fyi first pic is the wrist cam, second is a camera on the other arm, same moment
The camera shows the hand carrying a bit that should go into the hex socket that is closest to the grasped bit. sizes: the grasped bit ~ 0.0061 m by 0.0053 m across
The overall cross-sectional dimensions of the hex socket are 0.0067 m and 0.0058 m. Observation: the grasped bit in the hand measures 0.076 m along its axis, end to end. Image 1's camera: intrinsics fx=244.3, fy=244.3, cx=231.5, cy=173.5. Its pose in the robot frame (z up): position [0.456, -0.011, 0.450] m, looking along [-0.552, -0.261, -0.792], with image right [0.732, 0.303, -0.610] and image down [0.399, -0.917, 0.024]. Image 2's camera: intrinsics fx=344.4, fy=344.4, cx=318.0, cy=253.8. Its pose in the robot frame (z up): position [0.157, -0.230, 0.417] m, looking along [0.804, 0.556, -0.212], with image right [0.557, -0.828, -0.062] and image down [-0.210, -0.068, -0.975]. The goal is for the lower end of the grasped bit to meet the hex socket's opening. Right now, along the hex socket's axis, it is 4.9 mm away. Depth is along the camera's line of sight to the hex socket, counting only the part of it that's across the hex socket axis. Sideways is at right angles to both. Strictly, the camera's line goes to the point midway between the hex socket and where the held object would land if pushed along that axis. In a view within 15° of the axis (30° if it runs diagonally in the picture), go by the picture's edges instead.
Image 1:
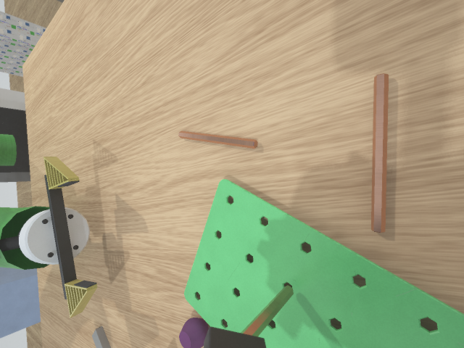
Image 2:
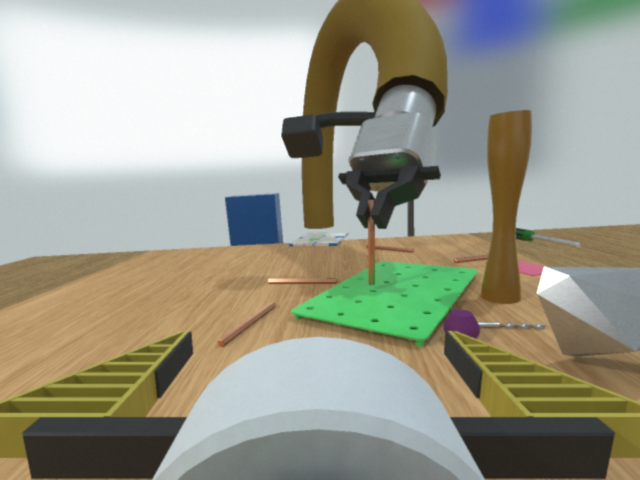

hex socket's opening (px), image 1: (287, 288)
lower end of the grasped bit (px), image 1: (289, 290)
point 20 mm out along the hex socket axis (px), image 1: (271, 303)
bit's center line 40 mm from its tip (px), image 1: (253, 330)
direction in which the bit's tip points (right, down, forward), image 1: [0.58, -0.05, 0.81]
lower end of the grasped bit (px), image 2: (371, 284)
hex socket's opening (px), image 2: (373, 290)
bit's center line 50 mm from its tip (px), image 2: (371, 229)
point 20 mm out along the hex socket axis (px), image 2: (373, 269)
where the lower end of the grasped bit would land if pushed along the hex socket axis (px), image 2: (371, 289)
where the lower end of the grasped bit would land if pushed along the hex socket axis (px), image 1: (292, 286)
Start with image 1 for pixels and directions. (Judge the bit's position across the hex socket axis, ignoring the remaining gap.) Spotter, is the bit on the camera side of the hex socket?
Yes
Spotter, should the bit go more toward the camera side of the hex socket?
No
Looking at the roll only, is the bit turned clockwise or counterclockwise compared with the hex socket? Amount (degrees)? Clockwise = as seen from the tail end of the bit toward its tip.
Can't tell exactly from this view: probably between 14° clockwise and 14° counterclockwise. A closer look or another angle would help.
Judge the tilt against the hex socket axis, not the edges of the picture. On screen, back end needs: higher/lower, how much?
Higher, 3°
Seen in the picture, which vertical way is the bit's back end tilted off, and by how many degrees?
Down, 3°
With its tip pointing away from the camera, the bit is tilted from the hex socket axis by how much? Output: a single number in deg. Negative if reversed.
0
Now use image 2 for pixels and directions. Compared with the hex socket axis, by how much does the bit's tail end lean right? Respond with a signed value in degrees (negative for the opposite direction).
2
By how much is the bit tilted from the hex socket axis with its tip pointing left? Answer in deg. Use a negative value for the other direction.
2
